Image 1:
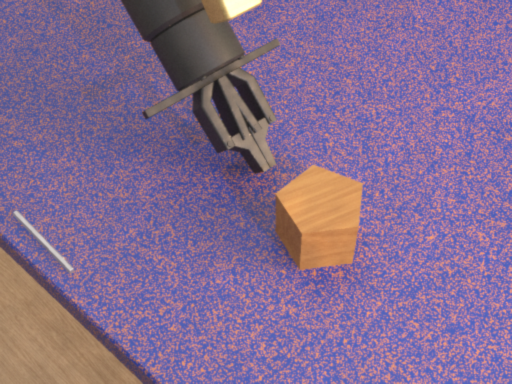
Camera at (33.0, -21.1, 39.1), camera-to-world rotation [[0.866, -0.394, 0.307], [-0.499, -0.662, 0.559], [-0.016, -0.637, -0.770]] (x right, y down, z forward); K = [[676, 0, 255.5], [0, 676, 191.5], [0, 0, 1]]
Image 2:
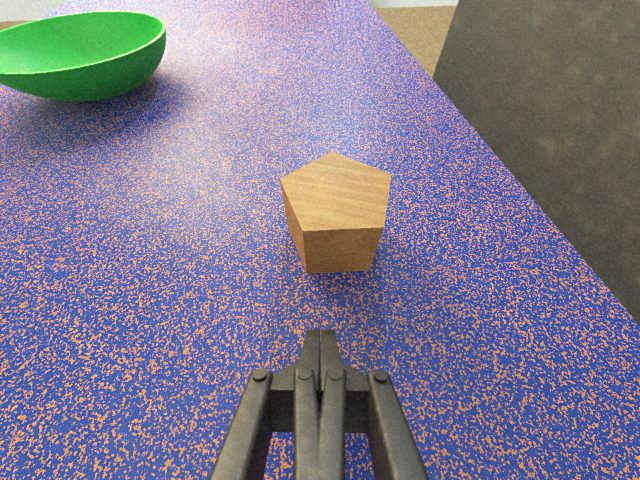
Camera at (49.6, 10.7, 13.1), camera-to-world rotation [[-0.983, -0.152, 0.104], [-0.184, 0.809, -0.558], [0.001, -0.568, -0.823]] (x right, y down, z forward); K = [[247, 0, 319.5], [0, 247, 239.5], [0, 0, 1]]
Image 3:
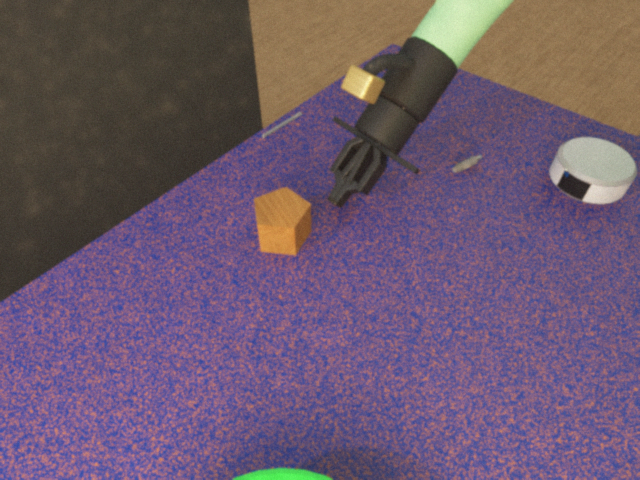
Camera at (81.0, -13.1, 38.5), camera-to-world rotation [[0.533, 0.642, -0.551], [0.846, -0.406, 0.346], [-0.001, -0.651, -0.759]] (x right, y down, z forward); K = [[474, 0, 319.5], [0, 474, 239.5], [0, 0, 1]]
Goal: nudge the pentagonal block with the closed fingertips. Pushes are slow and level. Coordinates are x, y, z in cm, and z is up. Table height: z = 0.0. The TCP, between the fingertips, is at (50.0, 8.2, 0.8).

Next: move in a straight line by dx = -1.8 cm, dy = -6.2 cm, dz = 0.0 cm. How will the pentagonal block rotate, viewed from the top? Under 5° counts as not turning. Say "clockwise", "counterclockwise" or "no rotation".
counterclockwise

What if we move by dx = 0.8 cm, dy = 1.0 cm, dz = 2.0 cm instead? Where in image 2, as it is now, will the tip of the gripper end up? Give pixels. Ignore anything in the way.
(294, 358)

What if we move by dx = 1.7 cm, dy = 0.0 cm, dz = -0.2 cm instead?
(284, 339)
